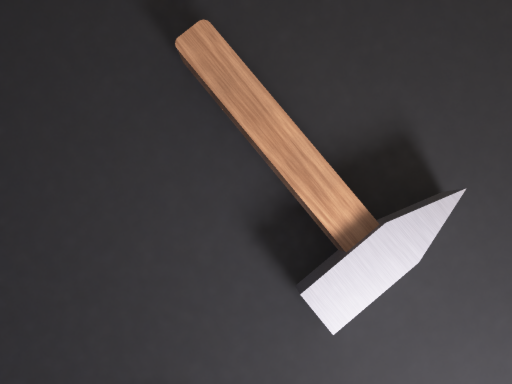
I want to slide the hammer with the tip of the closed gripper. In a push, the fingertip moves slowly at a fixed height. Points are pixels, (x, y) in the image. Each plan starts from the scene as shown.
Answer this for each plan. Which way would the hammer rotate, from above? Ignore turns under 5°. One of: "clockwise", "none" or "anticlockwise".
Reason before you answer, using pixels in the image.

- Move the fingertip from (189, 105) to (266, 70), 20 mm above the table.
Center of mass: (361, 249)
Looking along the push, its line passes 133 mm left of the center of mass.
Pushing on the left turns it clockwise.
Answer: clockwise

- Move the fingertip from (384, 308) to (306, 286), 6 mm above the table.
Center of mass: (361, 249)
Looking along the push, its line passes 34 mm left of the center of mass.
Pushing on the left turns it clockwise.
Answer: clockwise

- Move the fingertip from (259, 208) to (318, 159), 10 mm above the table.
Center of mass: (361, 249)
Looking along the push, its line passes 63 mm left of the center of mass.
Pushing on the left turns it clockwise.
Answer: clockwise

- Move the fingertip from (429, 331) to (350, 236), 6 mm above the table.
Center of mass: (361, 249)
Looking along the push, its line passes 1 mm right of the center of mass.
That leaves almost no lever to turn it.
Answer: none

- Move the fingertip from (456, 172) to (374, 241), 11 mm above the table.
Center of mass: (361, 249)
Looking along the push, its line passes 3 mm left of the center of mass.
The fingertip meets that side 74° from head-on, so it slides along it, and the force ends up left of the center of mass.
That turns it clockwise.
Answer: clockwise

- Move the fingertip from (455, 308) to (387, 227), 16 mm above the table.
Center of mass: (361, 249)
Looking along the push, its line passes 22 mm right of the center of mass.
Pushing on the right turns it counterclockwise.
Answer: anticlockwise

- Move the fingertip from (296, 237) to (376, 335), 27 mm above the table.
Center of mass: (361, 249)
Looking along the push, its line passes 29 mm right of the center of mass.
Pushing on the right turns it counterclockwise.
Answer: anticlockwise

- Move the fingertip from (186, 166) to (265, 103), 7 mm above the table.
Center of mass: (361, 249)
Looking along the push, its line passes 117 mm left of the center of mass.
Pushing on the left turns it clockwise.
Answer: clockwise
